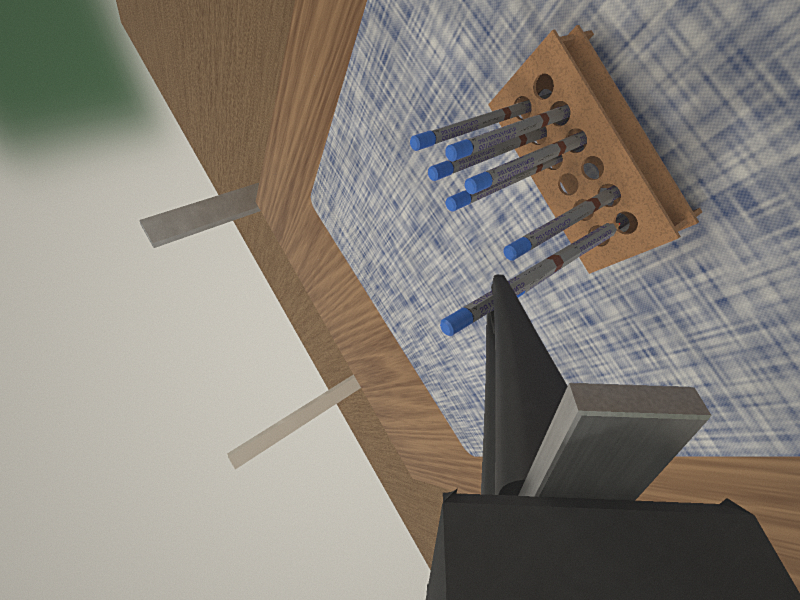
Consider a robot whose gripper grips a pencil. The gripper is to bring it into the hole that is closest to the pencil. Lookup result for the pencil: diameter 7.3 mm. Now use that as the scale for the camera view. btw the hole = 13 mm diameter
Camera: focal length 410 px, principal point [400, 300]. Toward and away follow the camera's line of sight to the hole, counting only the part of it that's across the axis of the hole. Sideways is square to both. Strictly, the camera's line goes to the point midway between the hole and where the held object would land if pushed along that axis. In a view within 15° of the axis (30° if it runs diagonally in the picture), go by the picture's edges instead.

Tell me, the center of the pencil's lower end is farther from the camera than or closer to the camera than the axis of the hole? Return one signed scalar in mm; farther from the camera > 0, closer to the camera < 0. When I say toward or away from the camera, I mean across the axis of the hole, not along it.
-4
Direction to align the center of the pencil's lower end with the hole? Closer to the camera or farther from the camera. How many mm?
4 mm farther
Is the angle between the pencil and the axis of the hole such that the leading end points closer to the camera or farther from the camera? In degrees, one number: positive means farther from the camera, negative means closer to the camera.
-0.1
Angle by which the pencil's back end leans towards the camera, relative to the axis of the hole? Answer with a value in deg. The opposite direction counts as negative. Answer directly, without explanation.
-0.1
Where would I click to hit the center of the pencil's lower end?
[619, 223]
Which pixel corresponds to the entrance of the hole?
[625, 223]
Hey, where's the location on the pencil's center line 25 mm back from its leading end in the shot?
[592, 239]
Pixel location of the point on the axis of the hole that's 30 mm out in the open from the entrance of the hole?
[595, 243]
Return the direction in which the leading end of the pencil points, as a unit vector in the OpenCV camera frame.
[0.78, -0.41, 0.47]
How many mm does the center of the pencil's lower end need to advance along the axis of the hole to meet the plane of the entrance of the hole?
11 mm
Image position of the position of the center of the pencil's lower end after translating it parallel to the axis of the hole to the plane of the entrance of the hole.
[630, 216]
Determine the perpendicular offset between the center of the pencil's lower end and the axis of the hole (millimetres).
4
